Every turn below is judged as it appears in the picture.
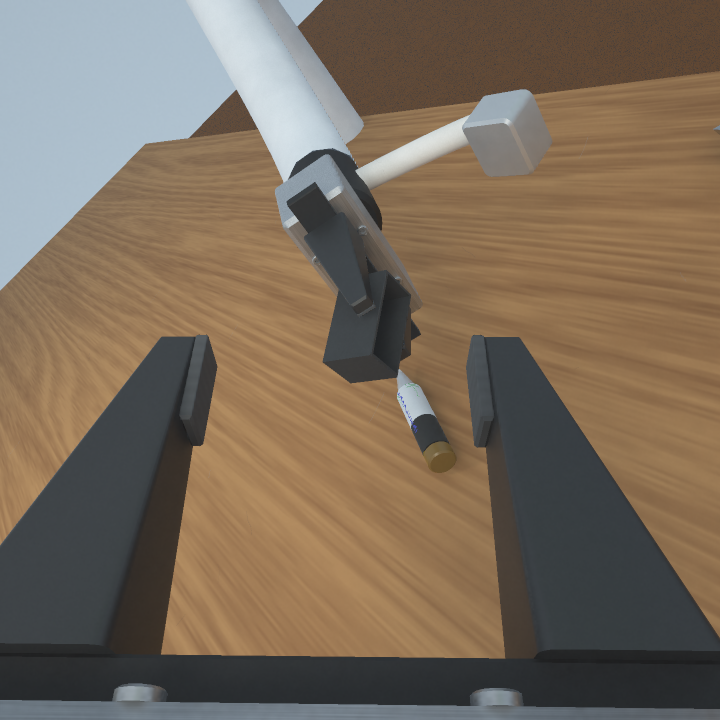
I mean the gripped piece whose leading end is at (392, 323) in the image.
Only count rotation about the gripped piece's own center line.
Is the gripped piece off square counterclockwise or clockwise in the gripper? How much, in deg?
12 degrees counterclockwise
